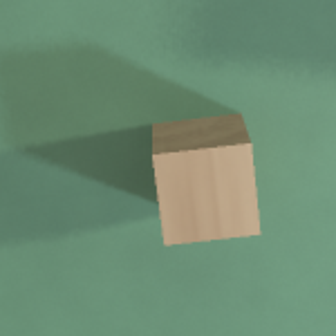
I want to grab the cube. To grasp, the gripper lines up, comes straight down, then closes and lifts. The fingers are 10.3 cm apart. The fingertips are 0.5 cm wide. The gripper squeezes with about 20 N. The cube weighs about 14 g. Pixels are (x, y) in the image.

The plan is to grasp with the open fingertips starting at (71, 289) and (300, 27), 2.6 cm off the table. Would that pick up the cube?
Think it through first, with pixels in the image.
Way in: clear.
The fingers overlap it by 0.3 cm from their tips.
They meet a corner or a slope.
That's too steep for friction to hold.
Answer: No.
